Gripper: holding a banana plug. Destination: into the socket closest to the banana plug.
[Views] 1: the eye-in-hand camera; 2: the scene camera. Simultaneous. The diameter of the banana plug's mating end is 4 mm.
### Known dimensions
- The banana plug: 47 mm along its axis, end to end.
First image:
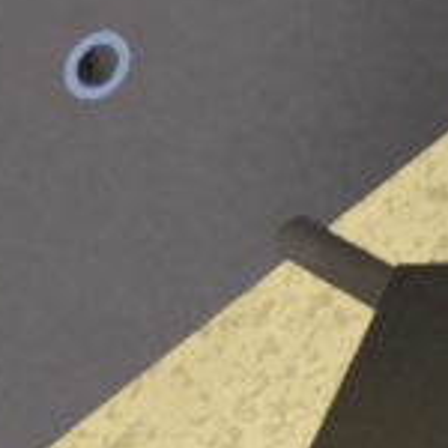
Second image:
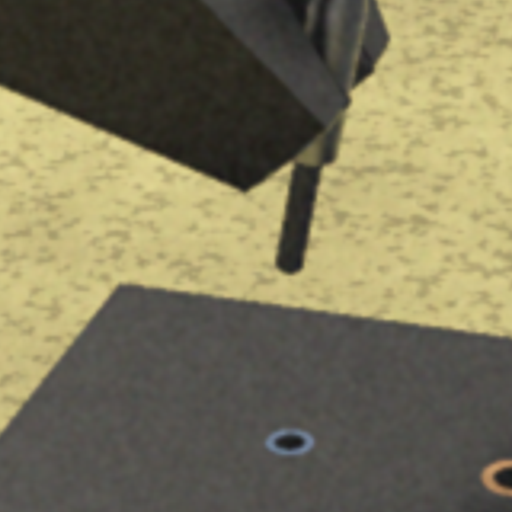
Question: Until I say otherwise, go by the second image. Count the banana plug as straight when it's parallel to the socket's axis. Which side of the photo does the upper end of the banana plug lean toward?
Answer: The right.
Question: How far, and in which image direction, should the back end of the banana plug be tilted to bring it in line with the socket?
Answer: 10° to the left
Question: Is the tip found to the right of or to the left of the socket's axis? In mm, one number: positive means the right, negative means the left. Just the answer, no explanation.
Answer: 0.1
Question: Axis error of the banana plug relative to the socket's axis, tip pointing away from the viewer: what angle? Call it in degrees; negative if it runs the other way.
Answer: 1
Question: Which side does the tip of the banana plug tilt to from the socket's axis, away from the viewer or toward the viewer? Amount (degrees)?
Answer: Away, 1°
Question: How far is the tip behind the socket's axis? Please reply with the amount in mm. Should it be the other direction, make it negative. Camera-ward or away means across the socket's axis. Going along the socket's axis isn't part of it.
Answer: 0.1
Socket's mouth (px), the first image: (97,65)
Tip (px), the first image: (288,233)
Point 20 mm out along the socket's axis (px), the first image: (231,184)
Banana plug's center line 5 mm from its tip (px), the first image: (334,259)
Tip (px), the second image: (288,269)
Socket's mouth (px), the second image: (289,442)
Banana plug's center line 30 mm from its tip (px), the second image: (326,69)
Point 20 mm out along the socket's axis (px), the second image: (287,319)
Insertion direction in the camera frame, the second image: [0.05, 0.82, 0.57]
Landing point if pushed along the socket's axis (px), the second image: (290,442)
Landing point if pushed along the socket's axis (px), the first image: (97,64)
